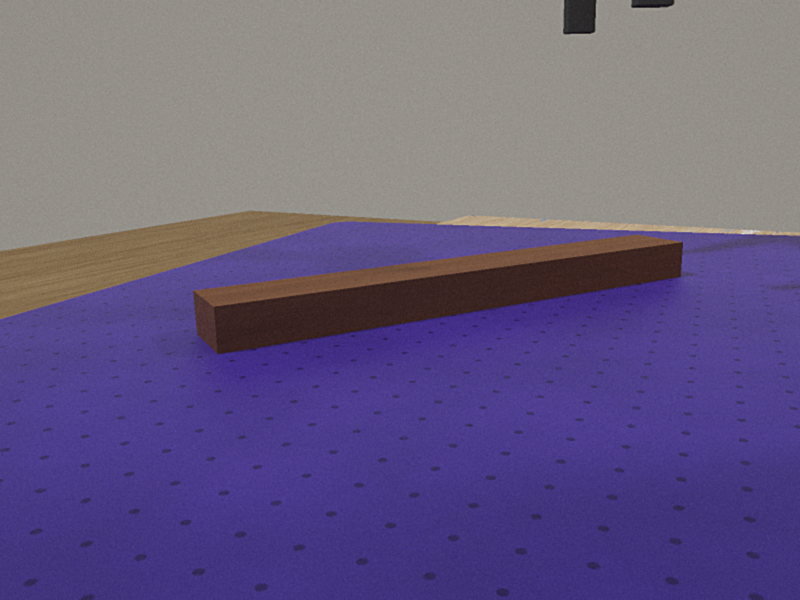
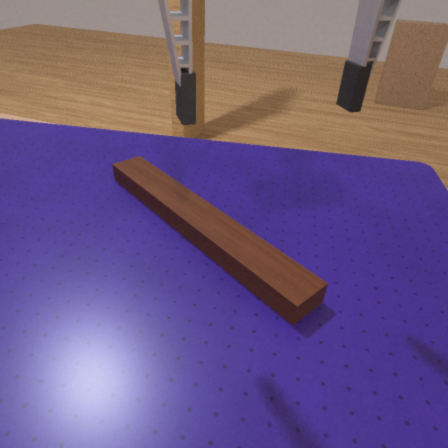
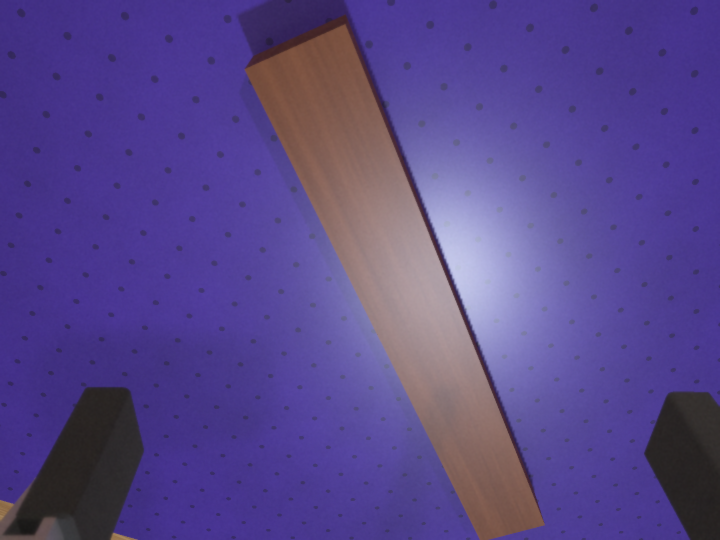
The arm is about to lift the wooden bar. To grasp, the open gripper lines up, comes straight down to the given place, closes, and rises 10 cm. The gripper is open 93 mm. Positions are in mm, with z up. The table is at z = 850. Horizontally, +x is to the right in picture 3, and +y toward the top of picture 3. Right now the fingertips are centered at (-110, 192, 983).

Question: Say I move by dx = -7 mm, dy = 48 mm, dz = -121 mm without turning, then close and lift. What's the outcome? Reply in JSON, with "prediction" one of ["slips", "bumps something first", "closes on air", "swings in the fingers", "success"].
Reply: {"prediction": "slips"}
